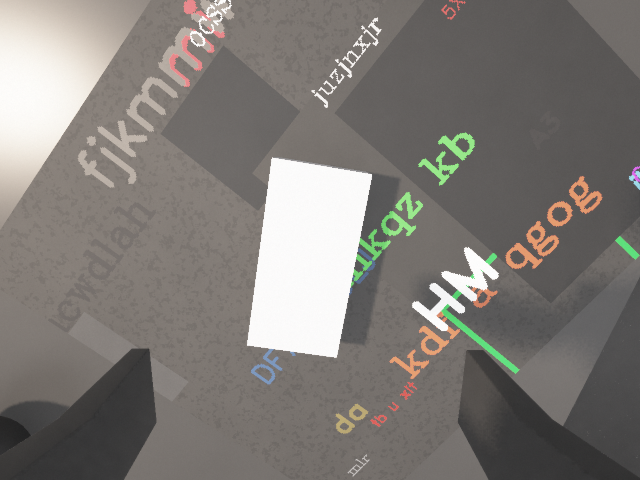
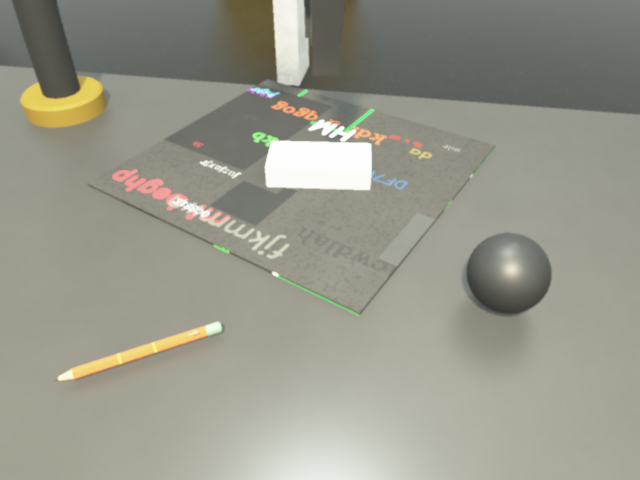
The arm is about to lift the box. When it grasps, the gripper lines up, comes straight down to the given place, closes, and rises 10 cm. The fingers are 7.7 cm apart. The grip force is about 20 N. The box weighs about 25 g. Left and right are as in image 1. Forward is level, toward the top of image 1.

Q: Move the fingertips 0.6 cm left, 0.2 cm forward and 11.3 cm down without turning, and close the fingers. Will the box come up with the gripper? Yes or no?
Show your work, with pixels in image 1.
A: Open fingertips: (227, 255) and (371, 256)
Their height above the table: 0.6 cm
Way in: clear.
The fingers overlap it by 1.6 cm from their tips.
Width at the pads: 5.0 cm
Once gripped, the pads press on it about 5° from head-on.
Weight: about 25 g
Center of mass: (306, 258), 0.0 cm horizontally from the middle of where it's gripped
The pads can hold that.
Answer: Yes

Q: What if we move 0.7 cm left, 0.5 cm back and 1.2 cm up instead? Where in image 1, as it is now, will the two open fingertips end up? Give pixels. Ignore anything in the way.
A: (99, 442) and (449, 442)

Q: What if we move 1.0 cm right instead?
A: (195, 386) and (502, 386)
